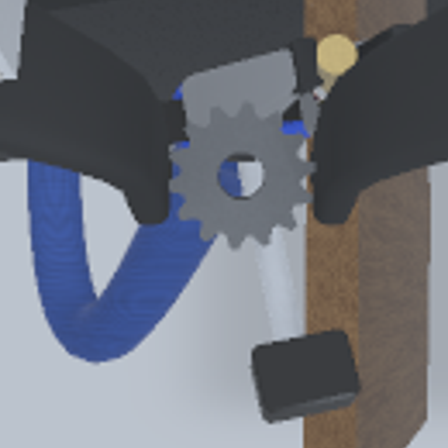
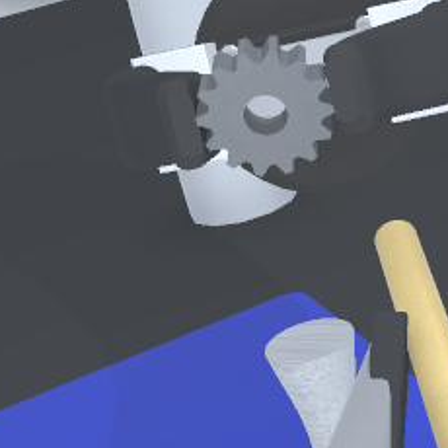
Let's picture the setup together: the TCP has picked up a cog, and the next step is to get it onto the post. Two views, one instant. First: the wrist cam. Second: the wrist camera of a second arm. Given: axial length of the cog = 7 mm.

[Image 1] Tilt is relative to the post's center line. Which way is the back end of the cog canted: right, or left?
It's canted right.

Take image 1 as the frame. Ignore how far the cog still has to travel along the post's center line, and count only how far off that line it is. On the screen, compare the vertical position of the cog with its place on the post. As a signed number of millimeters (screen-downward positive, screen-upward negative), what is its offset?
+22.1 mm

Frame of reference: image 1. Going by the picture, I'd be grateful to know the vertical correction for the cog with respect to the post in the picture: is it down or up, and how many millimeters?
Up, 22.1 mm

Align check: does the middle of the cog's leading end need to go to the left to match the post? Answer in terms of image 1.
No

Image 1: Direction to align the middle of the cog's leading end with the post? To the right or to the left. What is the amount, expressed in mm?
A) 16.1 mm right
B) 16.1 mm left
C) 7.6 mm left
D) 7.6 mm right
A
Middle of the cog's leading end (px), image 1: (241, 174)
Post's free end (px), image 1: (336, 54)
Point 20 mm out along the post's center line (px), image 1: (338, 40)
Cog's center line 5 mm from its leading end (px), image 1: (241, 175)
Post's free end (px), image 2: (395, 238)
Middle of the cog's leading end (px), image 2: (265, 115)
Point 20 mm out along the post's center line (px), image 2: (377, 185)
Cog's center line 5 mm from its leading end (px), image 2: (266, 103)
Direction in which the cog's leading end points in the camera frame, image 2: [0.11, 0.51, -0.85]
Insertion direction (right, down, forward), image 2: [0.21, 0.49, -0.85]
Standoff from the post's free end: 14.7 mm
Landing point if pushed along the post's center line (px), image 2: (272, 152)
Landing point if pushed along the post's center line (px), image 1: (249, 171)
